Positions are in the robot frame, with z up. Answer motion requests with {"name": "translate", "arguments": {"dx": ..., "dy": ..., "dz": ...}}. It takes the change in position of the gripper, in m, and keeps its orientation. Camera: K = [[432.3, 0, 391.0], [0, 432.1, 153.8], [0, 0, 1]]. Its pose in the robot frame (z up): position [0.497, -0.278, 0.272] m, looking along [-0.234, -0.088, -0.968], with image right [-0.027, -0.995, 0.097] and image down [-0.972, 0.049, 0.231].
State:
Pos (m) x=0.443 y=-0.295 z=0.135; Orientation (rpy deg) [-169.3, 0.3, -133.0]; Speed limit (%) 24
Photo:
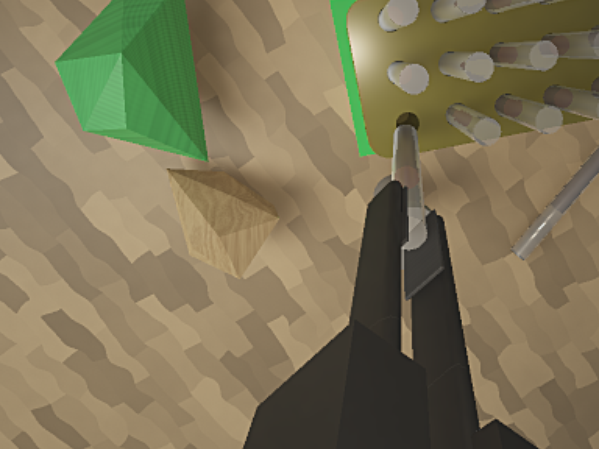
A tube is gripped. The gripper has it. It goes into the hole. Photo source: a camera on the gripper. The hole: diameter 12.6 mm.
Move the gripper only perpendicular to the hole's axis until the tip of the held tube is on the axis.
{"name": "translate", "arguments": {"dx": 0.004, "dy": -0.002, "dz": 0.000}}
